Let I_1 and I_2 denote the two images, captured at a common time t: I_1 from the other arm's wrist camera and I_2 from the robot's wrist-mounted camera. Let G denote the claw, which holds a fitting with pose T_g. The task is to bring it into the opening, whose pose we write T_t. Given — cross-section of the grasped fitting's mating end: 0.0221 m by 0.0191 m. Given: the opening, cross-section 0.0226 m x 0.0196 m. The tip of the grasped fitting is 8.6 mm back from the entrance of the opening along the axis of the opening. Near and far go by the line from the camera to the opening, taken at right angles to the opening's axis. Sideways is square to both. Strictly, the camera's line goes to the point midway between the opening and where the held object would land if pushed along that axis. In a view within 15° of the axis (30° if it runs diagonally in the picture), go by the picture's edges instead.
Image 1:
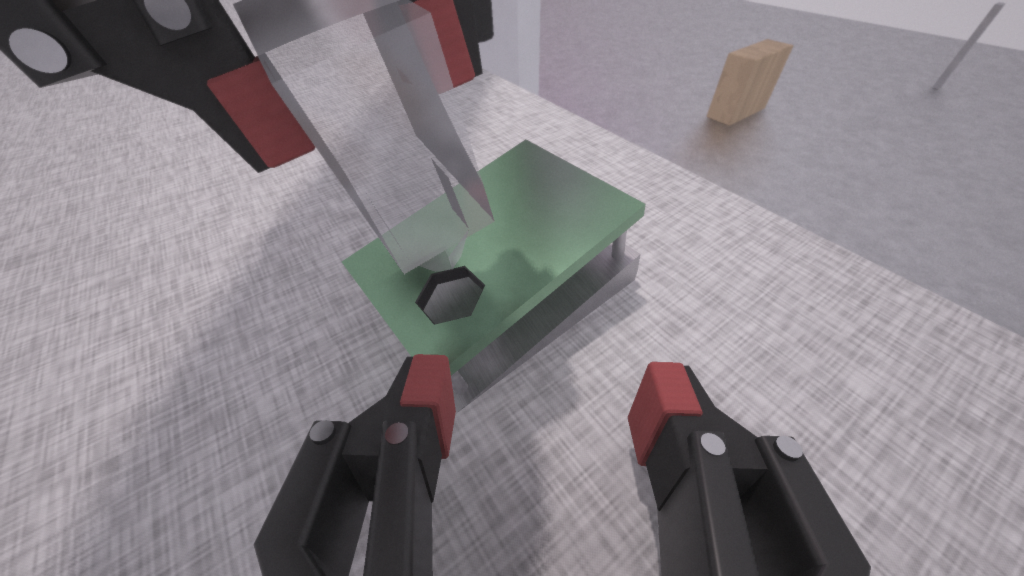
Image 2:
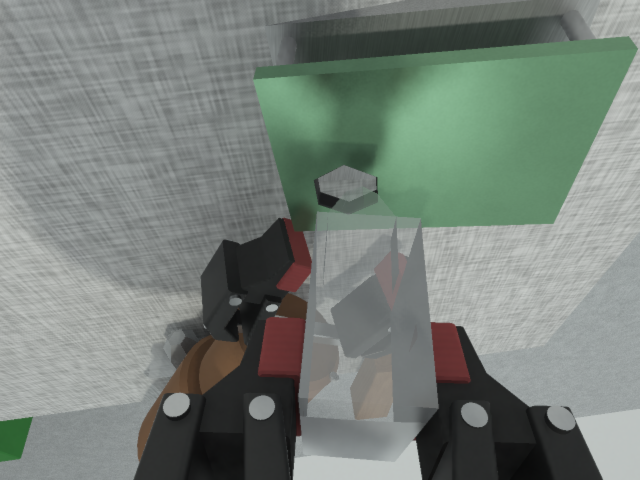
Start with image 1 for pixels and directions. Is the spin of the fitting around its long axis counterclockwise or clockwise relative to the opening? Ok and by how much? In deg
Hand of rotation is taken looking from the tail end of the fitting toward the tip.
8° clockwise
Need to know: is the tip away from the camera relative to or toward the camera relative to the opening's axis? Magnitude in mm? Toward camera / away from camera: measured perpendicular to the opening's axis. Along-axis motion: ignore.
6.5 mm away
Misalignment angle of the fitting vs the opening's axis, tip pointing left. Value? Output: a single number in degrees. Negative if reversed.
-1
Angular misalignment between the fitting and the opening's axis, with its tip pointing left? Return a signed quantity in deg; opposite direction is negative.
-1
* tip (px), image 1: [444, 259]
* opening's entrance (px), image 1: [450, 293]
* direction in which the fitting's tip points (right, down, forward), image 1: [0.18, 0.56, 0.81]
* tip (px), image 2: [360, 198]
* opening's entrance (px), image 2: [346, 191]
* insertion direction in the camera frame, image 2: [0.06, -0.79, 0.60]
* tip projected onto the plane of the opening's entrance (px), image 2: [360, 178]
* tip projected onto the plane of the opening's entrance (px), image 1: [452, 275]
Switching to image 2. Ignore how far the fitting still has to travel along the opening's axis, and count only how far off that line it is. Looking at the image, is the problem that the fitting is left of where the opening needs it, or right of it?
It's right of it.
